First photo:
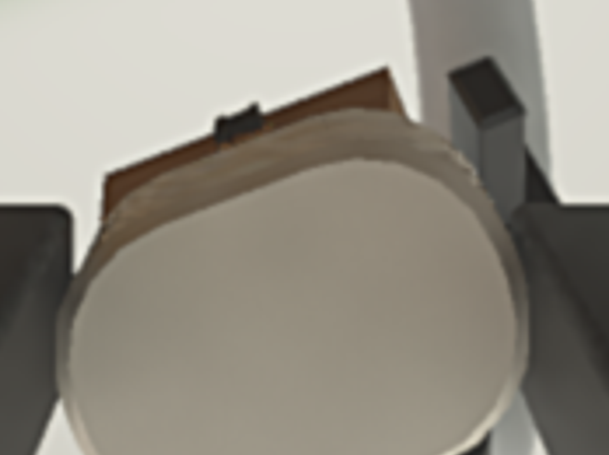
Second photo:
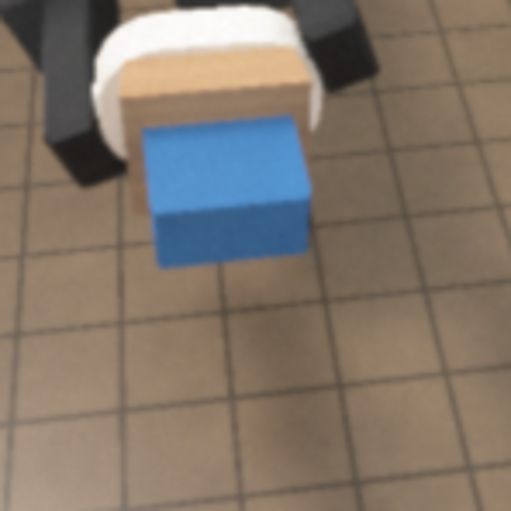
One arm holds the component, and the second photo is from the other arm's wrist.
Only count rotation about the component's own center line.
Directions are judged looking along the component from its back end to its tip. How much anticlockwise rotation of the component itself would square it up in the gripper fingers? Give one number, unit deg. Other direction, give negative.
-21.0

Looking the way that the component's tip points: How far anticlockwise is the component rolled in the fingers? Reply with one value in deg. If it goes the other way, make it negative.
+21.0

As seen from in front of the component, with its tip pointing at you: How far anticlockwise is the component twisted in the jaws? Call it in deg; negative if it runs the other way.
-21.0

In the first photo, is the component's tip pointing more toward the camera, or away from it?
away

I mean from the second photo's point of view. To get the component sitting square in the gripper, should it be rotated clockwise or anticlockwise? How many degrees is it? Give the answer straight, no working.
anticlockwise, 21.0°
